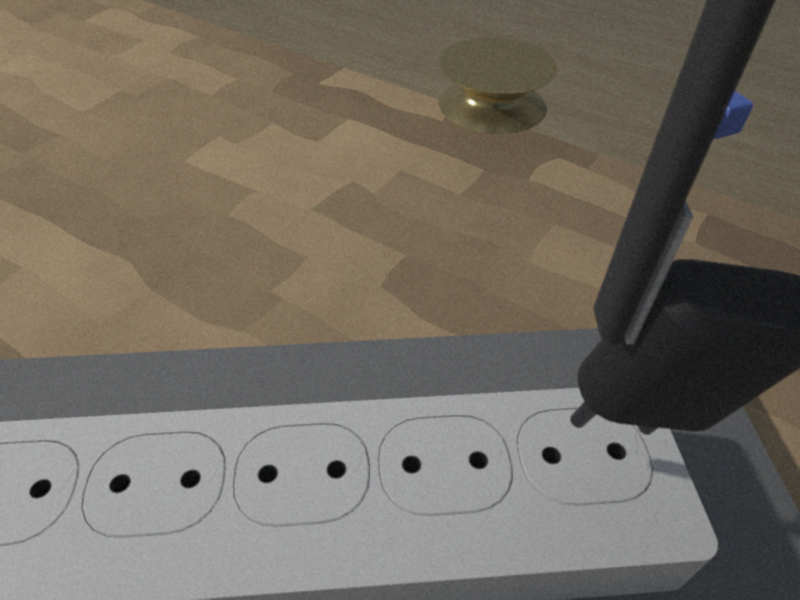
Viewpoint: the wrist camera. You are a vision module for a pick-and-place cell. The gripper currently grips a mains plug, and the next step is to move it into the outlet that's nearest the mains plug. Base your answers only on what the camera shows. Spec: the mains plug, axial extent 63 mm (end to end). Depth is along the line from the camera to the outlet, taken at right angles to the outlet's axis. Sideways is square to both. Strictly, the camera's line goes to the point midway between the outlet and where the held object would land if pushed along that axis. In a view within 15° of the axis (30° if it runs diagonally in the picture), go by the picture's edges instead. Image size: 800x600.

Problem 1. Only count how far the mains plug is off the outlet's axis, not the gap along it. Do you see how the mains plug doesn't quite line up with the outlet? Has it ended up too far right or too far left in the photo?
It's ended up too far right.

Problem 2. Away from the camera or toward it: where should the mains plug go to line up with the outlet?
Toward it

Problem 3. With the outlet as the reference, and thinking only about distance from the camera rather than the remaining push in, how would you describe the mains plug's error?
Further from the camera than the target

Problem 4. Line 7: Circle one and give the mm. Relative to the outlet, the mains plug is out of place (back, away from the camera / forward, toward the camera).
Back, away from the camera, 2.4 mm

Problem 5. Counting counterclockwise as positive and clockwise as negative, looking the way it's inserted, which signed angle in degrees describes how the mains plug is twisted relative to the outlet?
-6°

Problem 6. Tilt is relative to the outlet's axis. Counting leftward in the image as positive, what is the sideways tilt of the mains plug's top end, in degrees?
-11°

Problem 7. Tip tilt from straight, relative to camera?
3° away from the camera.

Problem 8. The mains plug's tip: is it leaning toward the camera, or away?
away
